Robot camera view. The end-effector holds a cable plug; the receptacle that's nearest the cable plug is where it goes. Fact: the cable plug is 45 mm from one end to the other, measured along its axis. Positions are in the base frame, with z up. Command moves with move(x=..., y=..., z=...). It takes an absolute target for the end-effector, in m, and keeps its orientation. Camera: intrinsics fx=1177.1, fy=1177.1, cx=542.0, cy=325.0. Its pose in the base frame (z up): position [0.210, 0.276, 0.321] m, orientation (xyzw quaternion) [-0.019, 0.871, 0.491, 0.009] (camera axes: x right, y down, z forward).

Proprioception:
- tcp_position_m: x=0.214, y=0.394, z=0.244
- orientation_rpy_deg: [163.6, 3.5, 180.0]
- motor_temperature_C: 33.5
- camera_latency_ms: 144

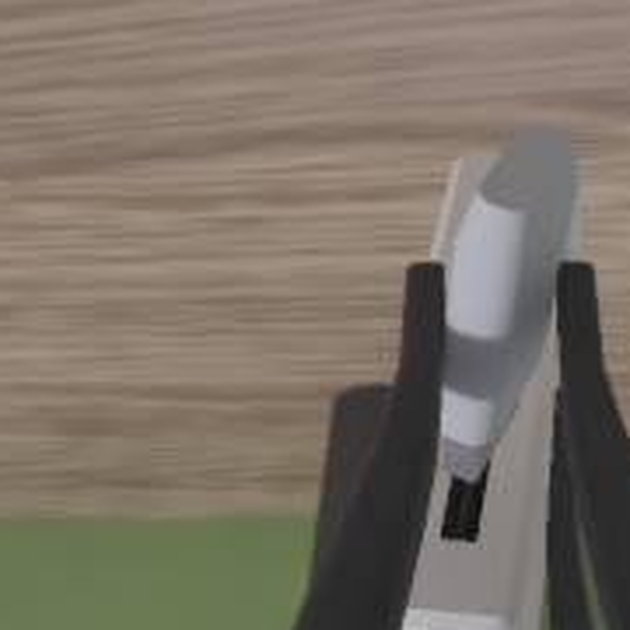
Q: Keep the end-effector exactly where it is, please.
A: move(x=0.214, y=0.394, z=0.244)
